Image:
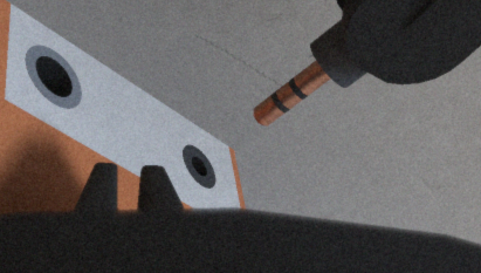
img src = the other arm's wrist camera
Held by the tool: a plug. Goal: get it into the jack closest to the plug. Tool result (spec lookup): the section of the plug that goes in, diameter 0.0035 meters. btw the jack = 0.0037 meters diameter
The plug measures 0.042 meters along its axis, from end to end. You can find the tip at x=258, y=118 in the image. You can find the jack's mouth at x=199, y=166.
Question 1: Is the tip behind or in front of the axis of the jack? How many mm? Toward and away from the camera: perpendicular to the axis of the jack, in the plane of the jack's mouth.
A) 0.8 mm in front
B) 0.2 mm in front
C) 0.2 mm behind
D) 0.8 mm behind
A

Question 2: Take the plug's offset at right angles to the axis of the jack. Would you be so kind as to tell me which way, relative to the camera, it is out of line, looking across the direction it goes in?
Toward the camera

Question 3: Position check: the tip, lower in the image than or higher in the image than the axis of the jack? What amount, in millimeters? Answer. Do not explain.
1.2 mm higher

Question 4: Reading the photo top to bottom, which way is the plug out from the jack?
Toward the top

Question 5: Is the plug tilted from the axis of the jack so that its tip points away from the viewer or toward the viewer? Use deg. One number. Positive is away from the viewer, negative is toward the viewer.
-1

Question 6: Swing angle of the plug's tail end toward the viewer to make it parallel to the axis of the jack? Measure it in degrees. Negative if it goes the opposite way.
1

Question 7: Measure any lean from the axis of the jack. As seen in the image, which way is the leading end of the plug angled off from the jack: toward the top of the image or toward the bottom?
bottom

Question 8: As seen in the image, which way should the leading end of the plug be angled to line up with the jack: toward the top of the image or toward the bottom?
top
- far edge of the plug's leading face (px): x=261, y=117
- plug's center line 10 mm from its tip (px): x=308, y=80
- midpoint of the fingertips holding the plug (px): x=362, y=37
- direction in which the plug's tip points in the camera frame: [-0.67, 0.60, 0.43]
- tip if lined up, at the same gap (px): x=264, y=124
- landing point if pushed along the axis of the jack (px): x=193, y=161
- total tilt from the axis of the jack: 4°
